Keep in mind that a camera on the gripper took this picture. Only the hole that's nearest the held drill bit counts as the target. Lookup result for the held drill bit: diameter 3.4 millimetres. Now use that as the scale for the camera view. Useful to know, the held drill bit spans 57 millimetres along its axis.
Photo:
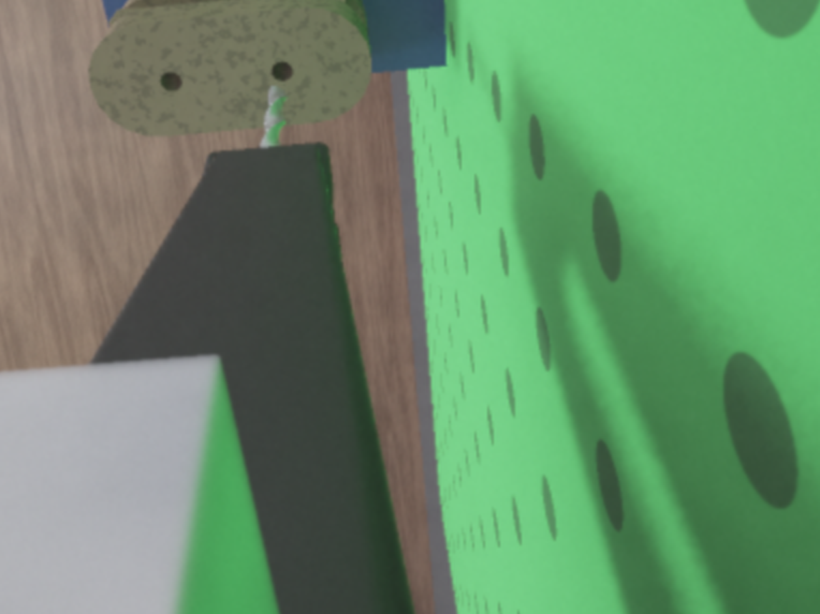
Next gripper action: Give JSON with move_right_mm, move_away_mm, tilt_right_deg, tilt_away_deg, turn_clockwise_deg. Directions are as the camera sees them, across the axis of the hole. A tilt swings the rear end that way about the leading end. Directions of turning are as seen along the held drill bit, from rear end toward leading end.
{"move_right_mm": 0.1, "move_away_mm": 0.1, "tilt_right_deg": 0, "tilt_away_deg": 0, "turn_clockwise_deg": 0}
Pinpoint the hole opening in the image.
[282, 71]
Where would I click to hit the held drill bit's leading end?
[279, 92]
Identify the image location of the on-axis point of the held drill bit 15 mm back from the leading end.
[273, 137]
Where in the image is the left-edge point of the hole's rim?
[271, 70]
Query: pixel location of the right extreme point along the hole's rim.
[293, 72]
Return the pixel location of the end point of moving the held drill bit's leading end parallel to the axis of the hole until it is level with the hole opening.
[281, 70]
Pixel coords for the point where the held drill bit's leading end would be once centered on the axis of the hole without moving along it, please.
[279, 92]
